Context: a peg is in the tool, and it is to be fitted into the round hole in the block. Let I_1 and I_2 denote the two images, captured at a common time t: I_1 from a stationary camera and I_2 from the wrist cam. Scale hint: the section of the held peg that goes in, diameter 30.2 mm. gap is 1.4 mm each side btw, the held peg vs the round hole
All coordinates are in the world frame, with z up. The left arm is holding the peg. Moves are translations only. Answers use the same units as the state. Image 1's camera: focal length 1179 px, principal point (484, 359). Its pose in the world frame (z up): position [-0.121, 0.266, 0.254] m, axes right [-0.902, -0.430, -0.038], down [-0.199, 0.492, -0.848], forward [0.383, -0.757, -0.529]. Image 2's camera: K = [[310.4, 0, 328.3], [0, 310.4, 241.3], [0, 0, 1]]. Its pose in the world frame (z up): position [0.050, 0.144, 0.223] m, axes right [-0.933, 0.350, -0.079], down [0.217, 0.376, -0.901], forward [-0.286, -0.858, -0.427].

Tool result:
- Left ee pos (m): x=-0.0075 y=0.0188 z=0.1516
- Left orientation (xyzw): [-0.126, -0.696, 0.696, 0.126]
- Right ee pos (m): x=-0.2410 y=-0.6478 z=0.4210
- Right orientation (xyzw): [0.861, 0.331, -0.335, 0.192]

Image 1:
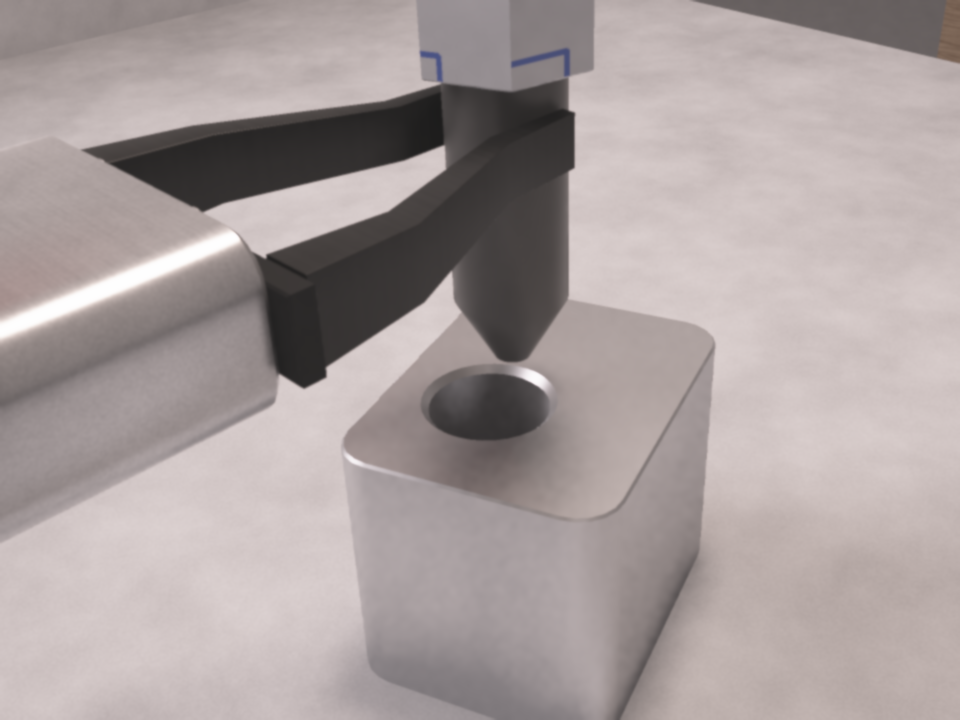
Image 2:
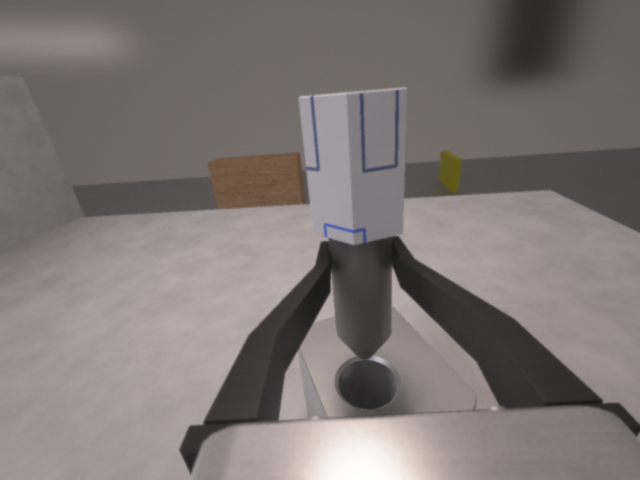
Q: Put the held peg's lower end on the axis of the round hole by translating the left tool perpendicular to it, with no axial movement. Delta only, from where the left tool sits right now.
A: x=0.0032 y=0.0090 z=0.0000
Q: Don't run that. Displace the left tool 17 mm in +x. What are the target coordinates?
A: x=0.0095 y=0.0188 z=0.1516
